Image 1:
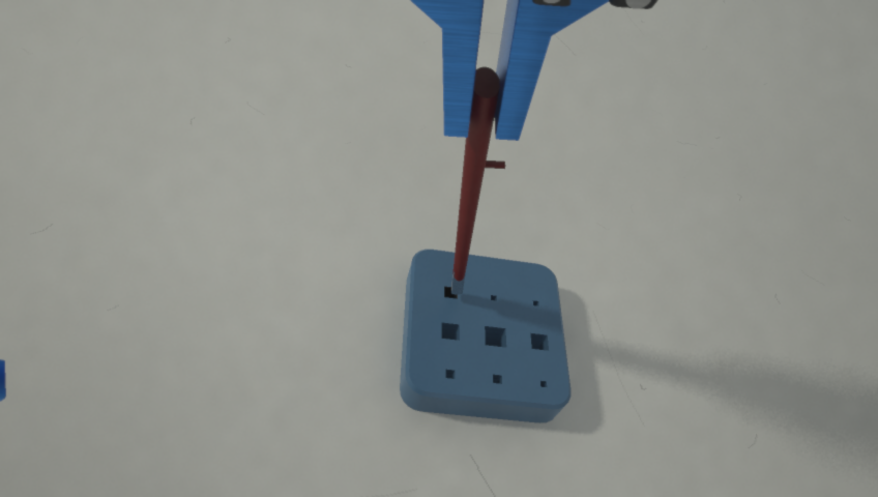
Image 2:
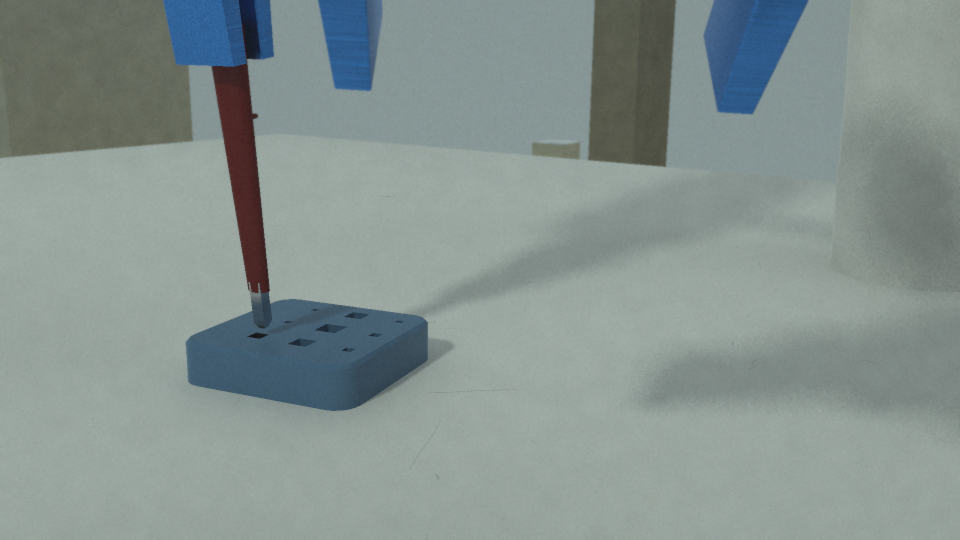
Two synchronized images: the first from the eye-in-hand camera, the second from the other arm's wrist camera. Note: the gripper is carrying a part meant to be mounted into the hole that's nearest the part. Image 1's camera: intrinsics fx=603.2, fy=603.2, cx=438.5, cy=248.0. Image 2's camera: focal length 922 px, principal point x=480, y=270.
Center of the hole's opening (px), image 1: x=450, y=292
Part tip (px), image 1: x=456, y=292
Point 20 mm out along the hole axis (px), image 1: x=464, y=257
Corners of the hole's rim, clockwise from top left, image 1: x=444, y=286, x=456, y=288, x=456, y=298, x=444, y=296
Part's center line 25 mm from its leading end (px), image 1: x=462, y=245
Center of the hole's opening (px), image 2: x=258, y=335
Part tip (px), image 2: x=263, y=327
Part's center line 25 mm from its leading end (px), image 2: x=253, y=244
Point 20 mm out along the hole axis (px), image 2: x=255, y=267
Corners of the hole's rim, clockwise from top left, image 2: x=247, y=336, x=256, y=332, x=268, y=334, x=259, y=338
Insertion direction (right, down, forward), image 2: [-0.01, 0.97, 0.23]
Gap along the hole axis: 2.3 mm
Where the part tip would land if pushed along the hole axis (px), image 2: x=264, y=334
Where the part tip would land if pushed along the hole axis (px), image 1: x=454, y=295
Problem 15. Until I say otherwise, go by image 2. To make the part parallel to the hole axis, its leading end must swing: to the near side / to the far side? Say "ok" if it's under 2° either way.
Near side
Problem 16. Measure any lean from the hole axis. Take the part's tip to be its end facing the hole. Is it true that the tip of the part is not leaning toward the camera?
Yes
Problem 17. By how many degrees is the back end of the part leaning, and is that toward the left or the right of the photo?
5°, toward the left.
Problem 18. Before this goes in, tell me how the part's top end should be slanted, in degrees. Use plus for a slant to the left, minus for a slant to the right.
-5°
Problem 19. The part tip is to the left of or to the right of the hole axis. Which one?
Right
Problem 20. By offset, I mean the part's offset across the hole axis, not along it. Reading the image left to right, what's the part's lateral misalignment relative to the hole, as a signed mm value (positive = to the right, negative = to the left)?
+1.7 mm
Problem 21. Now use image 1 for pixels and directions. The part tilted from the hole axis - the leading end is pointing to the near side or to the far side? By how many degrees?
3° to the far side
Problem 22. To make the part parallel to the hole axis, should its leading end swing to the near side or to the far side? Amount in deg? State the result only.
3° to the near side
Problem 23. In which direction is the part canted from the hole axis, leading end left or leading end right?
Right
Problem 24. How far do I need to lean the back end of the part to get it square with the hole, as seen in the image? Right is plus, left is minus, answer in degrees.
8°
